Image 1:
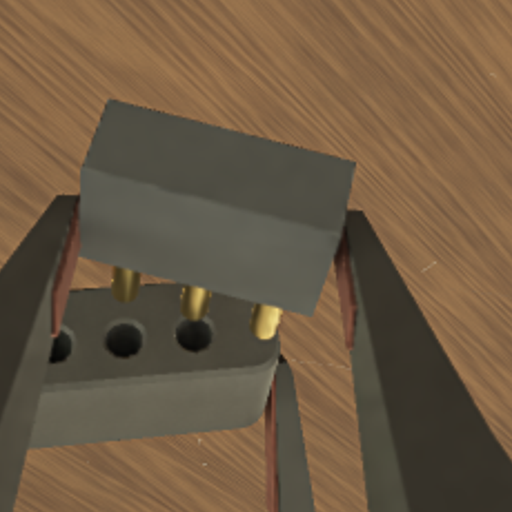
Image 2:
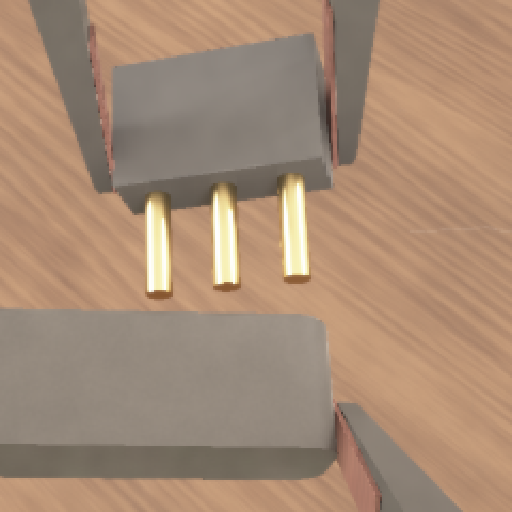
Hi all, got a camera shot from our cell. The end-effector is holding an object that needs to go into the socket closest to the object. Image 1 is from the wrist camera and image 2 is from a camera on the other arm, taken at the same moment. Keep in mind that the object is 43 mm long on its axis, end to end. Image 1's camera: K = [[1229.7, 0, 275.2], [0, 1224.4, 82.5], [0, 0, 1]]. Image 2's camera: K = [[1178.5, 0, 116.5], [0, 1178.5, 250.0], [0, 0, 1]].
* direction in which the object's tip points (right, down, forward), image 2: [0.00, 0.92, -0.39]

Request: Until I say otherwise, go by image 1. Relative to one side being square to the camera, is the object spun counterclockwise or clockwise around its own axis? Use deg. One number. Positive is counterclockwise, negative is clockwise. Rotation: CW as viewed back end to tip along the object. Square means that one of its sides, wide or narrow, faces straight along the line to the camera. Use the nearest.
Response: -4
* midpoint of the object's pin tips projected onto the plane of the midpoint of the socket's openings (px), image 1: (190, 331)
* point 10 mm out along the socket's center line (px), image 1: (127, 308)
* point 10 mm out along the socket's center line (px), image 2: (160, 274)
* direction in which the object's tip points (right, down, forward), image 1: [-0.14, 0.61, 0.78]
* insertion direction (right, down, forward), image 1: [-0.13, 0.65, 0.75]

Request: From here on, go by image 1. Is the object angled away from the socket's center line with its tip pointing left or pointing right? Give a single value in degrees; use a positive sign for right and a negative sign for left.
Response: -1

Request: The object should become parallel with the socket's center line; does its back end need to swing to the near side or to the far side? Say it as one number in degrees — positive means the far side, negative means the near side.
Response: 3

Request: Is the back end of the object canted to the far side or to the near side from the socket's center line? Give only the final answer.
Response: near side
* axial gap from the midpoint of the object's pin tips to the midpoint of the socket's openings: 0.79 cm
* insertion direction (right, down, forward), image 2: [0.00, 0.90, -0.44]
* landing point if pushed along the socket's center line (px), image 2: (229, 330)
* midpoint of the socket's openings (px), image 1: (124, 338)

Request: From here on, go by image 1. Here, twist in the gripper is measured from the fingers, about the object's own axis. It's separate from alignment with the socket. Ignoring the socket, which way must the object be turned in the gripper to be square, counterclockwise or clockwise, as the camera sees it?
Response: It must be turned counterclockwise in the gripper.

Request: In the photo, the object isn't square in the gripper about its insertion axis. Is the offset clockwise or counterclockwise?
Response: Clockwise
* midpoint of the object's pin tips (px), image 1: (194, 308)
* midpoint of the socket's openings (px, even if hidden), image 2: (161, 328)

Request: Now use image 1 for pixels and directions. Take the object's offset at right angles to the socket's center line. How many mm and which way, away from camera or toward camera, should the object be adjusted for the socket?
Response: 2.7 mm toward the camera.
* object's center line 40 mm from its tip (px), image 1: (219, 177)
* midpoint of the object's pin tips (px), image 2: (227, 287)

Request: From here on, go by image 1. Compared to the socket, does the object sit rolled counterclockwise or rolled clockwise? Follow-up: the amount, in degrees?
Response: clockwise, 21°

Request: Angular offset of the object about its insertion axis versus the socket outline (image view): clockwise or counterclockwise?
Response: clockwise
